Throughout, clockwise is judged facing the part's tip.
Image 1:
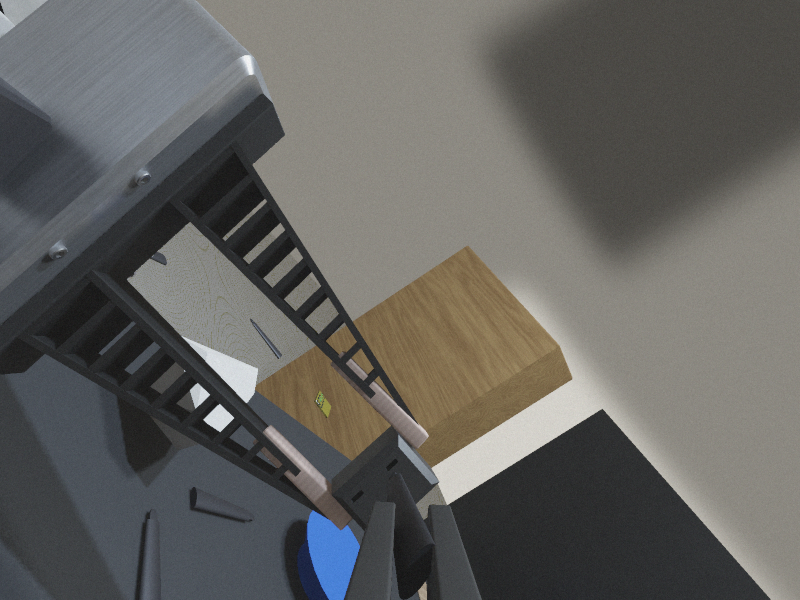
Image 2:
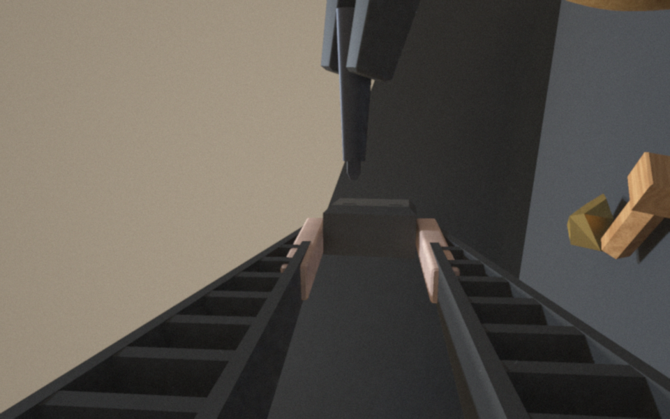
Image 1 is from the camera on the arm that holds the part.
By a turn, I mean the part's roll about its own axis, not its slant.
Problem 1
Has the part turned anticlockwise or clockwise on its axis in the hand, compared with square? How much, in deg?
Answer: 30 deg anticlockwise
